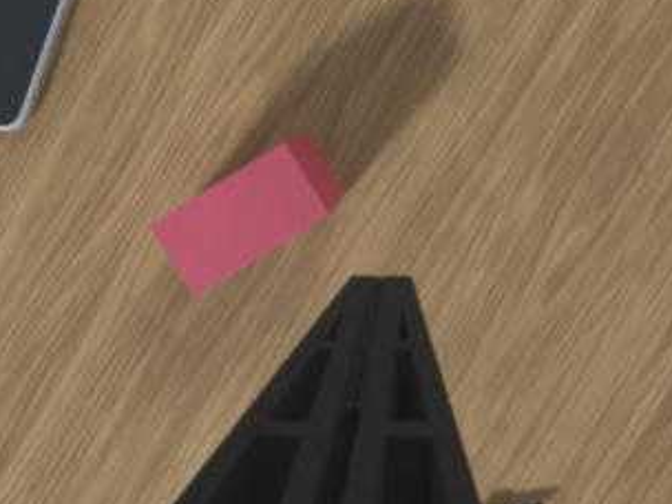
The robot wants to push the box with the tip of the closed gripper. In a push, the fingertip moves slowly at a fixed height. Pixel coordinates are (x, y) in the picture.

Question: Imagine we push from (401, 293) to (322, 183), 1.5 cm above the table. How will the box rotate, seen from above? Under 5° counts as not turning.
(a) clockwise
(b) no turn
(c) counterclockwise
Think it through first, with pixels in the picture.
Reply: In the picture, it goes mostly up.
The center of mass is at (255, 208). Projected to the push's height, it's at (261, 204).
The push's line passes right of the center of mass.
Pushing up, right of the center of mass, turns it counterclockwise.
Answer: c
